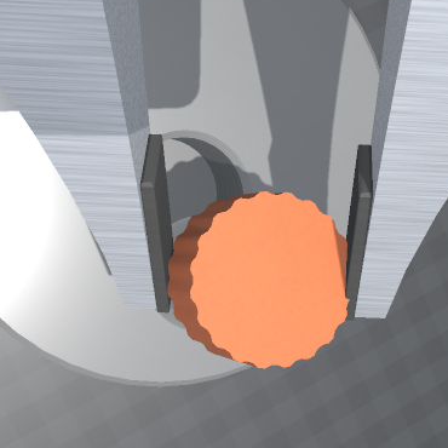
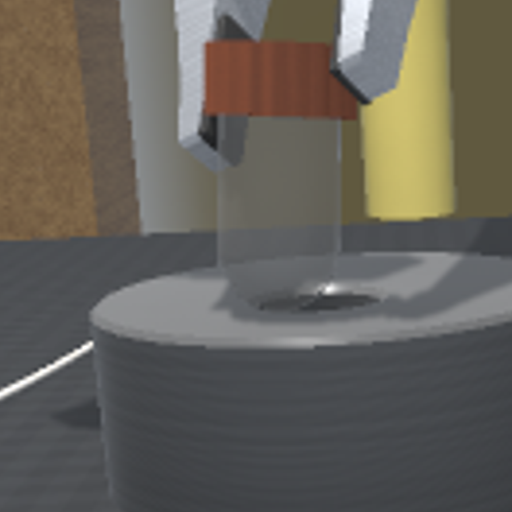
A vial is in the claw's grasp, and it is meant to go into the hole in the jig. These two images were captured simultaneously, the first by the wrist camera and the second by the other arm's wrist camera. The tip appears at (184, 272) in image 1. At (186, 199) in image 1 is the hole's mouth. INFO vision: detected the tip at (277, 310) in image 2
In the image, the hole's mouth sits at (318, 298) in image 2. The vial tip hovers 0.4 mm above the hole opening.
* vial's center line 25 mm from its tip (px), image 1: (222, 275)
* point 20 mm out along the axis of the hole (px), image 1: (212, 205)
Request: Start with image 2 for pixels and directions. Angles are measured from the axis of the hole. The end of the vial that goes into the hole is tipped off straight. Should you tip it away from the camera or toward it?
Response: away
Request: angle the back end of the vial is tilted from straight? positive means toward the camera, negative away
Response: -3°
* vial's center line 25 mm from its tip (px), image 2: (279, 182)
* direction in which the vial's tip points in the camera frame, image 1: [-0.42, -0.01, 0.91]
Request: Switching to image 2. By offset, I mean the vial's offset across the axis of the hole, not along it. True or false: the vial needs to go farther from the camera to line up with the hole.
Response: True
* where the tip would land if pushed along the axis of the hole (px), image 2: (277, 312)
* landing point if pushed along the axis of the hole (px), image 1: (183, 271)
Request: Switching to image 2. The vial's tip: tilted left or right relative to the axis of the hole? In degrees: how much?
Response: 5 degrees left
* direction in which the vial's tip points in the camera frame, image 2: [-0.04, 0.98, 0.17]
